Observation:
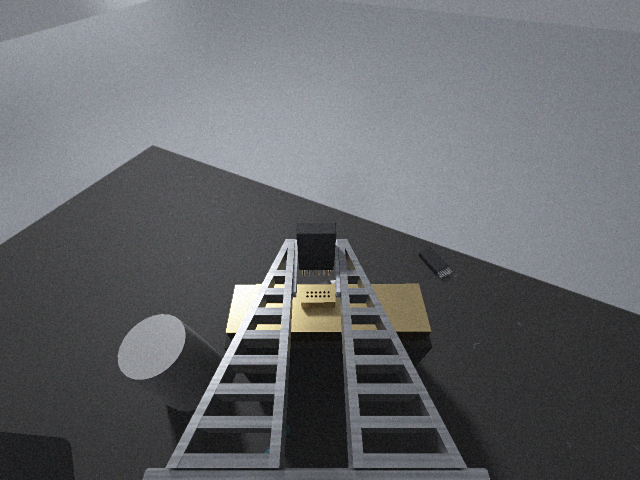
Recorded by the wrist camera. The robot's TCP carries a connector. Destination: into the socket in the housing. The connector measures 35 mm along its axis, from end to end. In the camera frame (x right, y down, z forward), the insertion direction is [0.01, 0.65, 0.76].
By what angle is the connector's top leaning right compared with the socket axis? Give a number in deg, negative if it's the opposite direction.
+1

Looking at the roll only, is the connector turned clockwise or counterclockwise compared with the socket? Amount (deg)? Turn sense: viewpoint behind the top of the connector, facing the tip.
0°

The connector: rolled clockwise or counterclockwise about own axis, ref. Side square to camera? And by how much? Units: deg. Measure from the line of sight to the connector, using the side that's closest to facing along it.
0°

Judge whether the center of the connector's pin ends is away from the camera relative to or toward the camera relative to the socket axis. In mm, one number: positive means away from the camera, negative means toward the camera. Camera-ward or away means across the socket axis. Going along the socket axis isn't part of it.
-4.9

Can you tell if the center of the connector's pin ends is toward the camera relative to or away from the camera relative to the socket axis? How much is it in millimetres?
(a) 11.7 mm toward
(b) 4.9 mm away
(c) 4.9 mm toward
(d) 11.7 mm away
c
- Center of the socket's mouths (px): (318, 294)
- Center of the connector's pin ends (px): (316, 272)
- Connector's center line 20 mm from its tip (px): (316, 249)
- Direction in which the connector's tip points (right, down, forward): [0.00, 0.64, 0.76]
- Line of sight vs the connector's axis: 31°
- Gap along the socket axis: 32.3 mm
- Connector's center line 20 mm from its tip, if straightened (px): (315, 248)
